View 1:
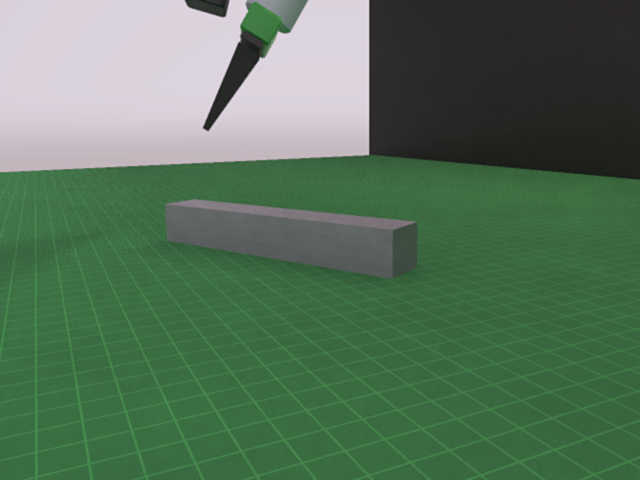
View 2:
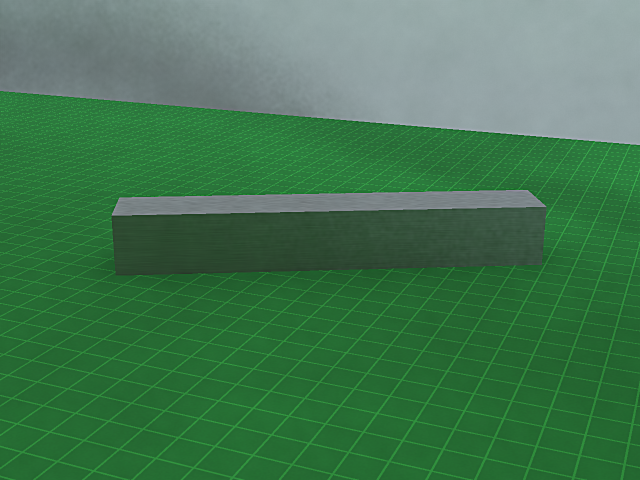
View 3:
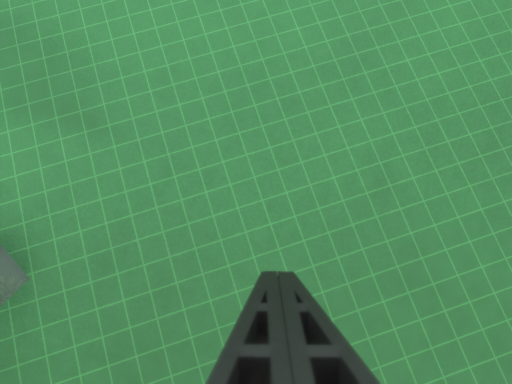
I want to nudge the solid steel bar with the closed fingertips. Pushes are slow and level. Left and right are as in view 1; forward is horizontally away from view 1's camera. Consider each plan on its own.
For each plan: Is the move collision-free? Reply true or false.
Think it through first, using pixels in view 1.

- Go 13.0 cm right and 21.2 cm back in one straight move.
Path of the gripper's tip: (205, 129) to (349, 132)
Height above the table: 8.2 cm to 8.2 cm
Nothing is in the way.
Answer: true

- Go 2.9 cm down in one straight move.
Path of the gripper's tip: (205, 129) to (207, 159)
Height above the table: 8.2 cm to 5.3 cm
Nothing is in the way.
Answer: true

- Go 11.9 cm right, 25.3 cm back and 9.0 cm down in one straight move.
Path of the gripper's tip: (205, 129) to (334, 291)
Height above the table: 8.2 cm to -0.8 cm
After 17.9 cm, a finger hits the solid steel bar at (265, 206).
Answer: false

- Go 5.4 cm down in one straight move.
Path of the gripper's tip: (205, 129) to (208, 185)
Height above the table: 8.2 cm to 2.7 cm
Nothing is in the way.
Answer: true
